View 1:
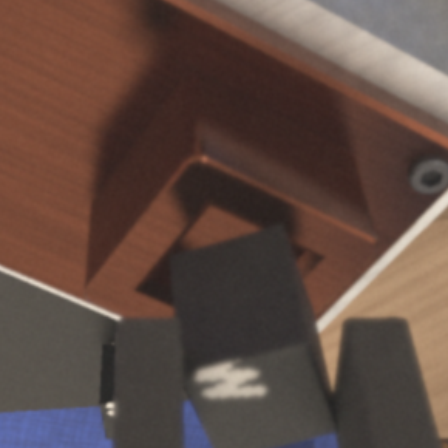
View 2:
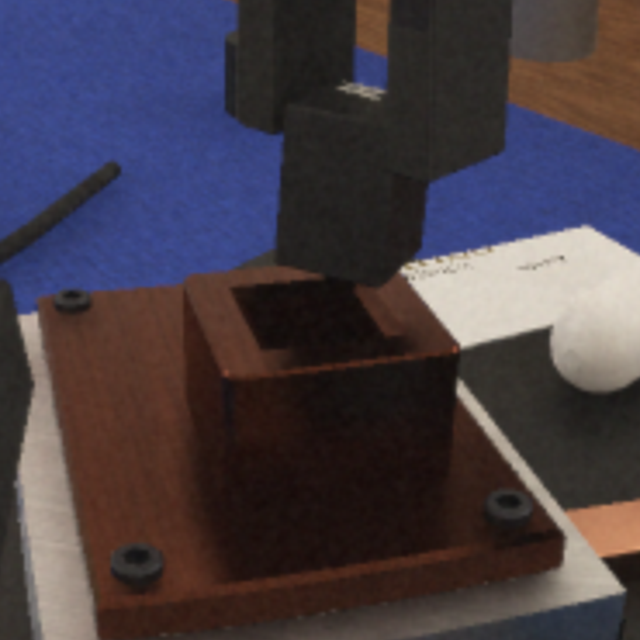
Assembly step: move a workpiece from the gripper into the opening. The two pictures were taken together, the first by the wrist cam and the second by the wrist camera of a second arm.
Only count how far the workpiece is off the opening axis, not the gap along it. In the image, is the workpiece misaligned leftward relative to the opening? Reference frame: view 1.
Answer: No

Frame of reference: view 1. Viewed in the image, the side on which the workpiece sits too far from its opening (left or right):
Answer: Right

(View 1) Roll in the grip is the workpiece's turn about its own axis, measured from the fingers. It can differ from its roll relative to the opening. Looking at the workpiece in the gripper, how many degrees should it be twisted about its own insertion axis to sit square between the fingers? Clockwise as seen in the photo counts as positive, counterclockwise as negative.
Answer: 19°

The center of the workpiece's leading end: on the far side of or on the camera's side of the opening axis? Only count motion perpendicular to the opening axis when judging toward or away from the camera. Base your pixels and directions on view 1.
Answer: Camera's side

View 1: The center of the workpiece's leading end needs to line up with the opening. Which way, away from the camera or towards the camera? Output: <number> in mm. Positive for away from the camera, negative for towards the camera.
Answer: 4.6

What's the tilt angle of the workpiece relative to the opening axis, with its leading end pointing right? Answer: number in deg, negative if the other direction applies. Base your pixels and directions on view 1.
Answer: -2

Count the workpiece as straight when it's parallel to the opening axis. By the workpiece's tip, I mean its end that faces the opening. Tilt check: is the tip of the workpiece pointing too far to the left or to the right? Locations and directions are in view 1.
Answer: left

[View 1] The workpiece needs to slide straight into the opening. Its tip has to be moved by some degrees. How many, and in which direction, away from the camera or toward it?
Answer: 3 degrees, toward the camera.

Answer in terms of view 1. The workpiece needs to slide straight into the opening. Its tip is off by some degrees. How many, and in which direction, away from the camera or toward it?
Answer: 3 degrees, away from the camera.

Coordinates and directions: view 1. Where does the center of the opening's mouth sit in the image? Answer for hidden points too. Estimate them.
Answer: (227, 273)

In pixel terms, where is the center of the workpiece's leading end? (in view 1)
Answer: (242, 279)

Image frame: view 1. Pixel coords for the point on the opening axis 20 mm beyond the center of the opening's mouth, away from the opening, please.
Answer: (238, 394)

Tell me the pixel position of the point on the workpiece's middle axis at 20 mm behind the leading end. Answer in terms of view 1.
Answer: (261, 401)

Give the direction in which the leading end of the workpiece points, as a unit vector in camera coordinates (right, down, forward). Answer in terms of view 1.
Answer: [0.00, -0.53, 0.85]

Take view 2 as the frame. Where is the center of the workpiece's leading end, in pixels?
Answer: (349, 259)

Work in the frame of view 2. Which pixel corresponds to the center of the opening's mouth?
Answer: (315, 310)

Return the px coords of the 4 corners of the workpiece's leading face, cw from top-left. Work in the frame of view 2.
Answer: (278, 264), (322, 231), (416, 253), (378, 289)

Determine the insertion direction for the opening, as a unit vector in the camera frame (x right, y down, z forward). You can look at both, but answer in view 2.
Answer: [0.00, 0.97, 0.25]

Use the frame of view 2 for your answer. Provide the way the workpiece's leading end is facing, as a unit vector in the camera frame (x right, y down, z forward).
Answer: [-0.06, 0.97, 0.23]

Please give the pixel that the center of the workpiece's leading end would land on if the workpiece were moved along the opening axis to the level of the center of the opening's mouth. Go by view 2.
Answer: (347, 301)

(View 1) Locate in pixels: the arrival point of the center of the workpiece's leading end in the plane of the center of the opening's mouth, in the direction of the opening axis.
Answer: (238, 246)
